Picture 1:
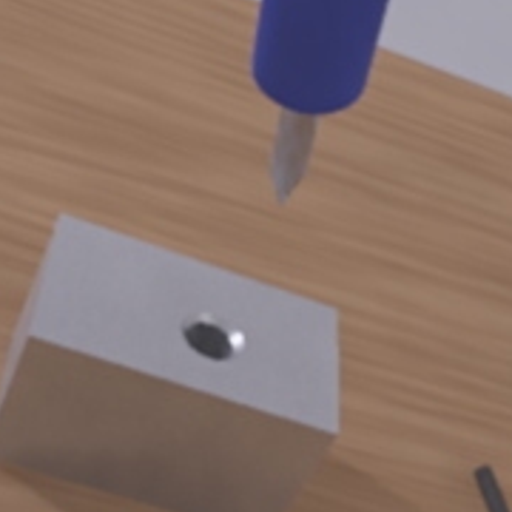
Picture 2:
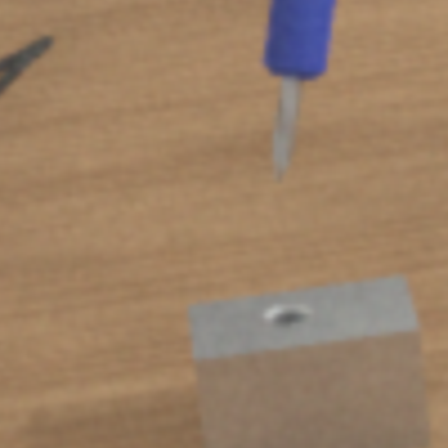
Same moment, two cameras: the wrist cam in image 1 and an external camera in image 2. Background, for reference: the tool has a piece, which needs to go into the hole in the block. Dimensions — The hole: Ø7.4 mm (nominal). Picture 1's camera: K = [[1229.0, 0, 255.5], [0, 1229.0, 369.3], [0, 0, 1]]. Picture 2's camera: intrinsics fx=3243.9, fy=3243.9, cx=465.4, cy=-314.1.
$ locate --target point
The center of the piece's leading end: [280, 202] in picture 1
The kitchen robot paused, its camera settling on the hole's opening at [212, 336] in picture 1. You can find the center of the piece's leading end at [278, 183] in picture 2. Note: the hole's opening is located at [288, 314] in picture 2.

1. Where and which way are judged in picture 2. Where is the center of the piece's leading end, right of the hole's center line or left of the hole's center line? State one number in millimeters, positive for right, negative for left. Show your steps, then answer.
Tip at [278, 183], hole at [288, 314]
Gap along the axis ≈ 27.1 mm
Pushed straight in, it lands at [292, 308]
Its miss has a component of 5.1 px right
Scale that way ≈ 4.99 px/mm
Offset = 5.1 / 4.99 = 1.0 mm
So: 1.0
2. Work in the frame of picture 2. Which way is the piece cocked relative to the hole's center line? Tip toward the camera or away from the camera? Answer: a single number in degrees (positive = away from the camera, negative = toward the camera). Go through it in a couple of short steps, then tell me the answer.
If it were straight, the piece would be seen about 68° from end-on
It's seen about 84° from end-on
Its tail end leans 84 - 68 = 16° away from the camera, so its tip points toward the camera
So: -16
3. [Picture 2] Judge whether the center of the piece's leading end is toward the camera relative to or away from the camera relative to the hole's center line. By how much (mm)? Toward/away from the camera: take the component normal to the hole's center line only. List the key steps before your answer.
Picture 2: tip at [278, 183], hole at [288, 314]
Picture 1: tip at [280, 202], hole at [212, 336]
Let g be the gap along the axis, d the offset away from picture 2's camera, and s the offset to the right in picture 2
s ≈ 1.0 mm
In picture 2 it looks 25.7 mm out along the axis: 0.91 g + 0.41 d = 25.7
In picture 1 it looks 18.9 mm out along the axis: 0.76 g - 0.63 d - 0.15 s = 18.9
Solving: g = 27.1 mm, d = 2.5 mm
So: away, 2.5 mm
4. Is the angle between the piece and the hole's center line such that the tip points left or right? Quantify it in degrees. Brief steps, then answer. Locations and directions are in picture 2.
Tip at [278, 183]
30 mm back along its center line: [298, 33]
If it were straight, that would be at [263, 41]
The difference has a component of 36.6 px right
At about 5.05 px/mm, that's 36.6 / 5.05 = 7.2 mm
Its tail end leans asin(7.2 / 30) = 14° that way, so its tip points left
So: left, 14°
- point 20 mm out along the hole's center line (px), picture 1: [267, 233]
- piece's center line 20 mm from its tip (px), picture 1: [304, 91]
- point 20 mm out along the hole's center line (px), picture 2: [277, 221]
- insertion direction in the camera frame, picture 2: [0.09, 0.97, 0.24]
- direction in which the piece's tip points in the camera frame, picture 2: [-0.13, 0.99, -0.05]
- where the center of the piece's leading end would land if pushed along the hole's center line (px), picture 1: [203, 346]
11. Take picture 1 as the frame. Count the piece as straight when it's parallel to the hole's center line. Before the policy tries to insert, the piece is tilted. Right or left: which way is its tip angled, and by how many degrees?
Right, 10 degrees
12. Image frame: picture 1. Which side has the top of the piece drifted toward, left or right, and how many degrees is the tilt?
Left, 10°
